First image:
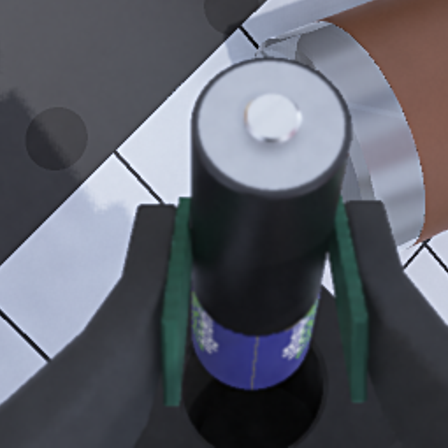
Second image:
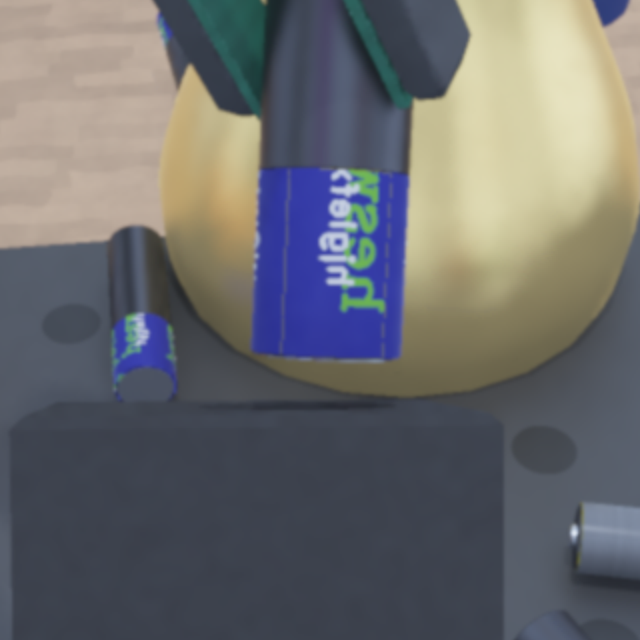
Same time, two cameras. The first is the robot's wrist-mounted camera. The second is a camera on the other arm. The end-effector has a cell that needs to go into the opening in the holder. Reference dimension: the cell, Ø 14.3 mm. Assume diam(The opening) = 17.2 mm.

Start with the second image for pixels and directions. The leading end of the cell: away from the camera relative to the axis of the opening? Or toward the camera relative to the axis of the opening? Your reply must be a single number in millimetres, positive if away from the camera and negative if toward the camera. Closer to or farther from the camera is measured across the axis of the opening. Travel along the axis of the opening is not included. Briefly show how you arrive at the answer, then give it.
The second image: tip at (325, 356), opening at (296, 406)
The first image: tip at (251, 330), opening at (252, 382)
Let g be the gap along the axis, d the offset away from the second image's camera, and s the offset to the right in the second image
s ≈ 2.7 mm
In the second image it looks 4.7 mm out along the axis: 1.0 g + 0.04 d = 4.7
In the first image it looks 5.9 mm out along the axis: 0.33 g + 0.82 d + 0.46 s = 5.9
Solving: g = 4.5 mm, d = 3.9 mm
So: 3.9
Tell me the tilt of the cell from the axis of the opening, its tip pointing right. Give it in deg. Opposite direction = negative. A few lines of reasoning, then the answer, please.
Tip at (325, 356)
30 mm back along its center line: (340, 36)
If it were straight, that would be at (323, 40)
The difference has a component of 16.0 px right
At about 10.65 px/mm, that's 16.0 / 10.65 = 1.5 mm
Its rear end leans asin(1.5 / 30) = 3° that way, so its tip points left
So: -3
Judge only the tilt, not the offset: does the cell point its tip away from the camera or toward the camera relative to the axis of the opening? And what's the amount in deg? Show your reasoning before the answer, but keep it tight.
If it were straight, the cell would be seen about 90° from end-on
It's seen about 86° from end-on
Its rear end leans 90 - 86 = 4° toward the camera, so its tip points away from the camera
So: away, 4°
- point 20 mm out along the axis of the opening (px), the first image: (245, 318)
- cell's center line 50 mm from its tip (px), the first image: (271, 123)
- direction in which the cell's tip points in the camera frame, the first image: [-0.06, 0.60, 0.80]
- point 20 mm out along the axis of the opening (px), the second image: (295, 189)
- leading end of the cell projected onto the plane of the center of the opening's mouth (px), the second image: (325, 404)
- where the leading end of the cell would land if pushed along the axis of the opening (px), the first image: (252, 344)
